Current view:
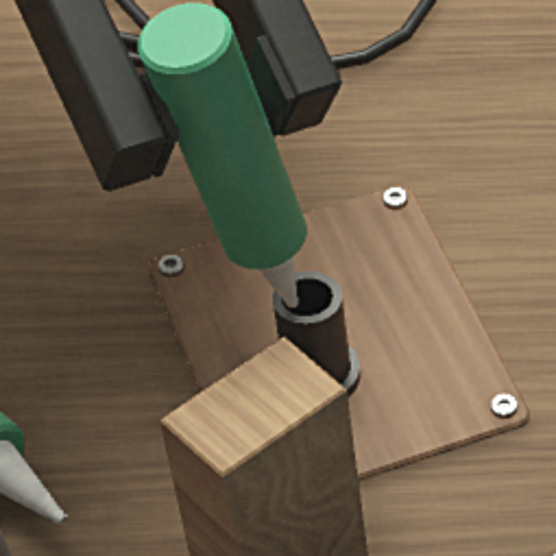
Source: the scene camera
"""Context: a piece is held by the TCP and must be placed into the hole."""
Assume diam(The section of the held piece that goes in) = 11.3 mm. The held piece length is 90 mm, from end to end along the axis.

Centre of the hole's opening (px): (307, 297)
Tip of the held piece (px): (292, 303)
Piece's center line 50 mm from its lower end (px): (235, 163)
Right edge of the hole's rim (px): (333, 293)
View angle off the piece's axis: 39.6°
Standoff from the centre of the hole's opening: 2.0 mm
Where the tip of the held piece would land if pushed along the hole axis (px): (293, 309)
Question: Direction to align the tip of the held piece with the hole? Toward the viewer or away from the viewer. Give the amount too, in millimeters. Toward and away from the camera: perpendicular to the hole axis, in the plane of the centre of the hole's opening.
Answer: Away, 3.3 mm
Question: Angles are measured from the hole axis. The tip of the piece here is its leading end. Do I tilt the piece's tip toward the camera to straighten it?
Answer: Yes.
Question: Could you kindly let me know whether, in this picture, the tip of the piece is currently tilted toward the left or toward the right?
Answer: The tip is tilted toward the right.
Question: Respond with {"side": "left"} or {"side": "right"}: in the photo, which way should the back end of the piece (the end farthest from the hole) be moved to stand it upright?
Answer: {"side": "right"}
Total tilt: 9.0°
